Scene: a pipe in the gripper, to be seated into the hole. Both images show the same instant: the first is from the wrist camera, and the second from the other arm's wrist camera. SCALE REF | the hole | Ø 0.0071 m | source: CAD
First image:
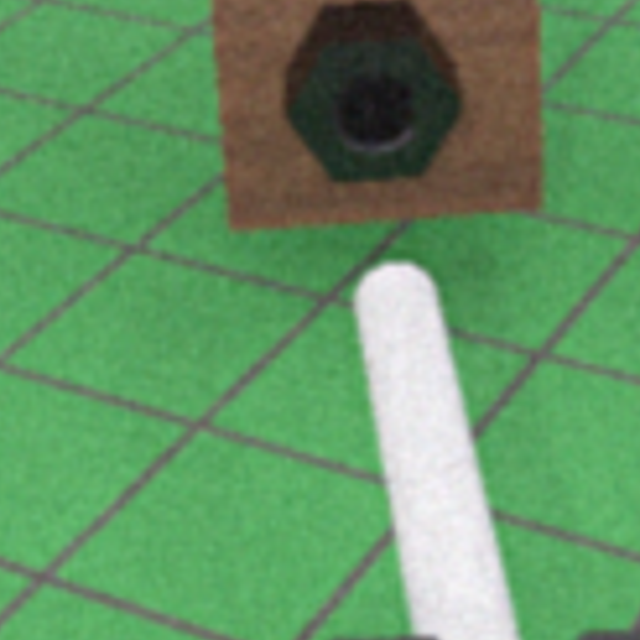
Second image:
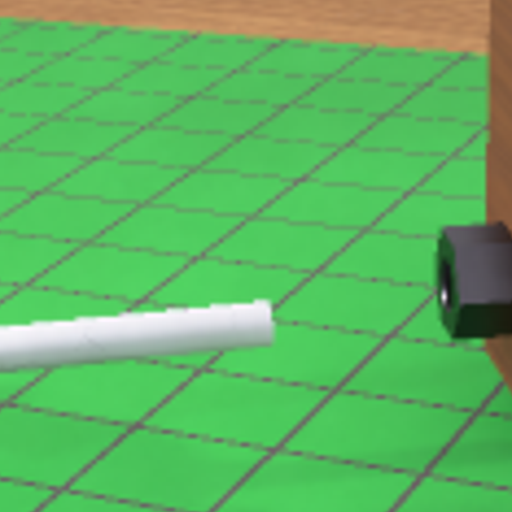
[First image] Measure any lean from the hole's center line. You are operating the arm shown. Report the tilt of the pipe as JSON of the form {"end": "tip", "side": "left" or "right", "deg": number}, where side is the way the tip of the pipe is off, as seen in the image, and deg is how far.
{"end": "tip", "side": "left", "deg": 3}
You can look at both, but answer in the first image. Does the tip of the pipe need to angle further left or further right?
Further right
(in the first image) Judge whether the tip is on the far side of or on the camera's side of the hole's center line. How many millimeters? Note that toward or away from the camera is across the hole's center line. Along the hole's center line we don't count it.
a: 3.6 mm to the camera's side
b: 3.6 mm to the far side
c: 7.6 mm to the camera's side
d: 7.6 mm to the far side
b
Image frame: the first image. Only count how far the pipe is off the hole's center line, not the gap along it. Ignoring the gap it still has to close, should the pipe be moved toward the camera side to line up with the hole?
Yes
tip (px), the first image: (395, 299)
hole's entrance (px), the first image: (374, 112)
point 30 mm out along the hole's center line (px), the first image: (397, 300)
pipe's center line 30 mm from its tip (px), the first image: (447, 545)
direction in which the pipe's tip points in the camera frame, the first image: [-0.12, -0.34, 0.93]
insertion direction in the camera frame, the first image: [-0.08, -0.35, 0.93]
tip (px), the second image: (268, 324)
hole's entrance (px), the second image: (446, 283)
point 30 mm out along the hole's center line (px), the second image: (223, 302)
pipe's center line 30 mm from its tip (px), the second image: (45, 346)
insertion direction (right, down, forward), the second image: [1.00, -0.09, 0.04]
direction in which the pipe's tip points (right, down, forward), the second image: [0.99, -0.11, 0.09]
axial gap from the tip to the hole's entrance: 24.1 mm
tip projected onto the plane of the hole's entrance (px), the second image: (446, 309)
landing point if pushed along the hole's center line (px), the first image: (377, 150)
